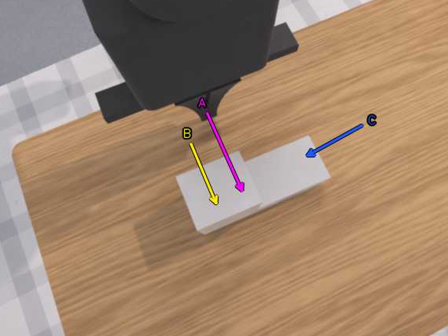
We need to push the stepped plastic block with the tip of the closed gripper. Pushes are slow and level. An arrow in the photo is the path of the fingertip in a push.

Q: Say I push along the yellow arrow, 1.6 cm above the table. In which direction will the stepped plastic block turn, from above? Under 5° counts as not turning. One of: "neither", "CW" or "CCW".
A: CCW
